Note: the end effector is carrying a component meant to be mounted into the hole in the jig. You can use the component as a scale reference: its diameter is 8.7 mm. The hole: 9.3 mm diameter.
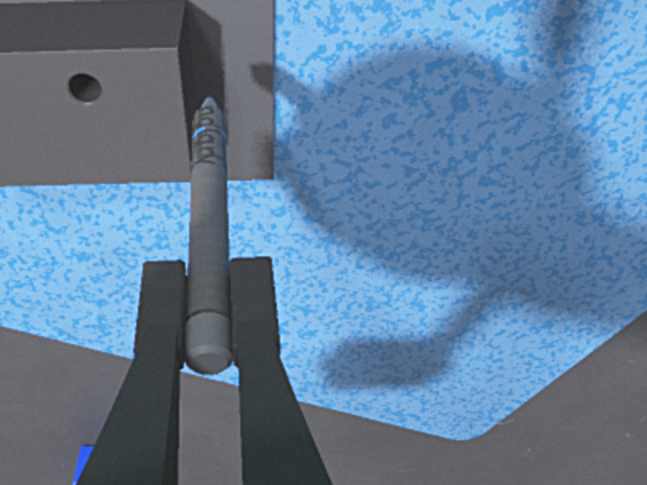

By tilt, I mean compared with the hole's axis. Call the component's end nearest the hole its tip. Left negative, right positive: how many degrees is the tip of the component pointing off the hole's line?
-2°

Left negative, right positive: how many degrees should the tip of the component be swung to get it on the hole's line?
2°

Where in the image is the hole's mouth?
(84, 89)

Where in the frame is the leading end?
(209, 95)

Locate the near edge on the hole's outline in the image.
(86, 75)

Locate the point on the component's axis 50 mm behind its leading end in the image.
(209, 209)

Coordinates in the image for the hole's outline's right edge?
(100, 93)

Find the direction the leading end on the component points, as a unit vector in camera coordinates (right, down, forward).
[-0.04, -0.67, 0.74]

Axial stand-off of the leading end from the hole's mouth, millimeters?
2 mm

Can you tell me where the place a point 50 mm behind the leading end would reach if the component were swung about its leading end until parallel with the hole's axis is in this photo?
(200, 209)

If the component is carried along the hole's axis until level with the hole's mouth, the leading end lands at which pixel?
(209, 91)

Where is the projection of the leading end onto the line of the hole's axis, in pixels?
(83, 93)
